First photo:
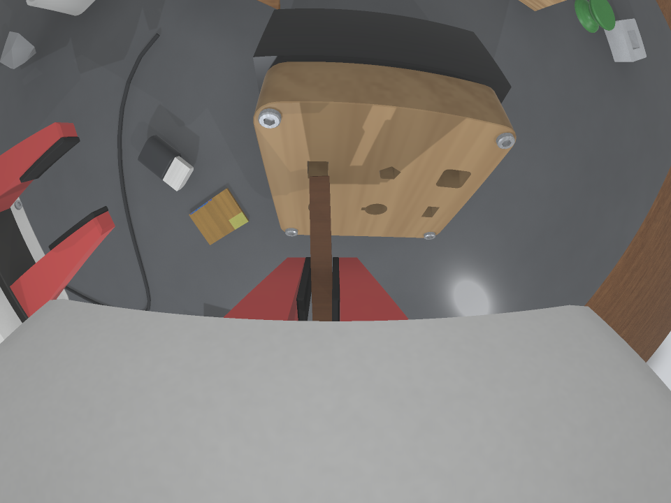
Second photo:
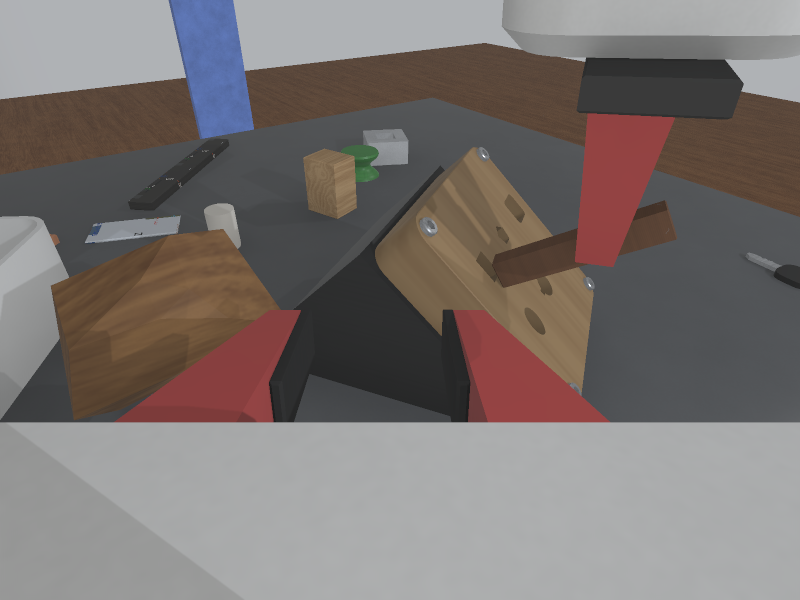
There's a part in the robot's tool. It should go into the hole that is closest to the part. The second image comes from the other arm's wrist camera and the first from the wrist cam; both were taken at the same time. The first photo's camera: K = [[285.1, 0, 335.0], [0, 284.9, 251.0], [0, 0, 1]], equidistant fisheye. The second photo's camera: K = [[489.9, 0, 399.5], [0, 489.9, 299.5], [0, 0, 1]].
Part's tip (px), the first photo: (320, 180)
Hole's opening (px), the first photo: (317, 170)
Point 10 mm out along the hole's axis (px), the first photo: (316, 193)
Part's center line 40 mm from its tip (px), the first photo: (322, 290)
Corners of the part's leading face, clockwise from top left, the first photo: (309, 176), (329, 175), (329, 184), (311, 185)
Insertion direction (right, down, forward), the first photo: [0.00, -0.94, 0.35]
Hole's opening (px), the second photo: (487, 266)
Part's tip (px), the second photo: (498, 271)
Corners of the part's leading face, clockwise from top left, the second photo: (494, 254), (505, 277), (503, 288), (491, 264)
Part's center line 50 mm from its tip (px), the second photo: (649, 226)
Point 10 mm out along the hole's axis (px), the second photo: (509, 252)
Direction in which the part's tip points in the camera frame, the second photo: [-0.82, 0.25, 0.51]
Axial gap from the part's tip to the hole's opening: 1.6 mm
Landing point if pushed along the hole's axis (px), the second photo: (495, 273)
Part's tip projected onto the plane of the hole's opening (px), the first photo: (320, 176)
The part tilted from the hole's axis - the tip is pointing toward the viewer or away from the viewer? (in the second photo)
Toward
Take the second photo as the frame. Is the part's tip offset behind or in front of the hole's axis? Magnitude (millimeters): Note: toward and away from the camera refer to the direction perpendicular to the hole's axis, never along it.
Behind, 2.1 mm
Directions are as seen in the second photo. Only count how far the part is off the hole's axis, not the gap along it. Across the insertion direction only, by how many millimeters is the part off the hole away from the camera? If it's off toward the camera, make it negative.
+2.1 mm
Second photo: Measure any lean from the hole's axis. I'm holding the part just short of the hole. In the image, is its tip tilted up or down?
Up
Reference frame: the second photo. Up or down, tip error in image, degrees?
Up 14°
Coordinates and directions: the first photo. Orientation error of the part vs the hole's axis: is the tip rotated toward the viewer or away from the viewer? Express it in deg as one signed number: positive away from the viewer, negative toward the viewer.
-16
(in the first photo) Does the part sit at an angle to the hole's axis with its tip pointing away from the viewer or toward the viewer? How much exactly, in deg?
Toward, 16°
